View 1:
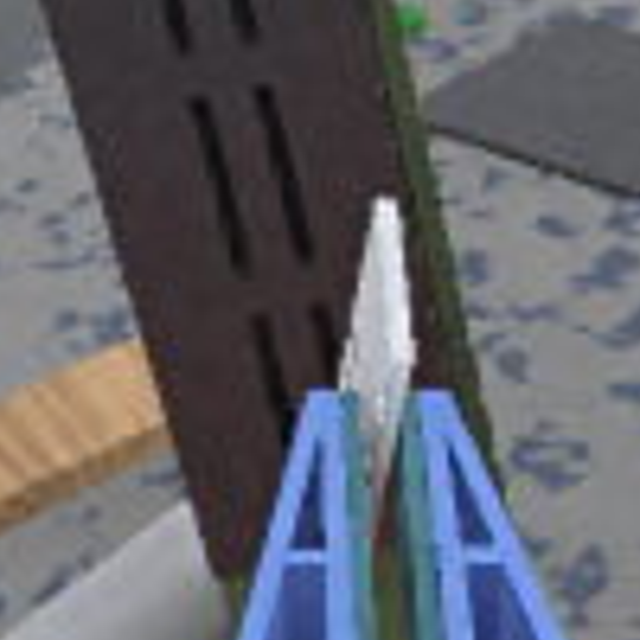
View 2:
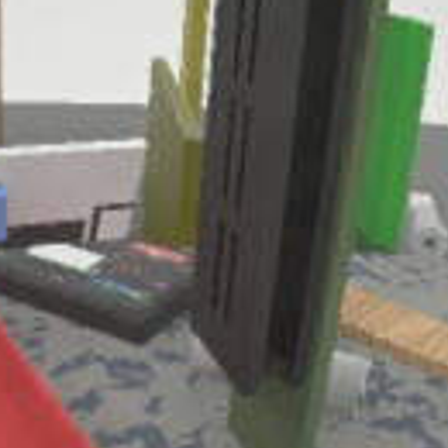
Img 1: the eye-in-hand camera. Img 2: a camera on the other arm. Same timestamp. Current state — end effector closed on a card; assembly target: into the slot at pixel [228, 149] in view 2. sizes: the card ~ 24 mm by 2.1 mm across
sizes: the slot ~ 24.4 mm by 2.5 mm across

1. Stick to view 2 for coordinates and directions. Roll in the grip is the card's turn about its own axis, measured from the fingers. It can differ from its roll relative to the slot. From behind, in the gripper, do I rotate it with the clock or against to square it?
against
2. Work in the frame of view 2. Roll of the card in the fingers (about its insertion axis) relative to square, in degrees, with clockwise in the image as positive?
9°
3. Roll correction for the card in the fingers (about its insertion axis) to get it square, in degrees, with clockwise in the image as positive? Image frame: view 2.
-9°
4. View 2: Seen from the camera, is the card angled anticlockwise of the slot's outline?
No
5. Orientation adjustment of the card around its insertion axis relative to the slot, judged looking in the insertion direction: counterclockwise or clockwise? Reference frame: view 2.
counterclockwise
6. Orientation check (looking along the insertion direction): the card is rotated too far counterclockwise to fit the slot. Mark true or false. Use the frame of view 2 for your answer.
False
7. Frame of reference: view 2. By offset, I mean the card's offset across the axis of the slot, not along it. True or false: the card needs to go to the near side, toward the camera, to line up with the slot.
False
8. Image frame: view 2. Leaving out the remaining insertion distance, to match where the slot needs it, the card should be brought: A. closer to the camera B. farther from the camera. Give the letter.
B
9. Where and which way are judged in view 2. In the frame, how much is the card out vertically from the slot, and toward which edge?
8 mm, toward the bottom edge
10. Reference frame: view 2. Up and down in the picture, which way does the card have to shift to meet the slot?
Up
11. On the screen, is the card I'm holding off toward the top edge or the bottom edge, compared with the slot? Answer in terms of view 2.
bottom
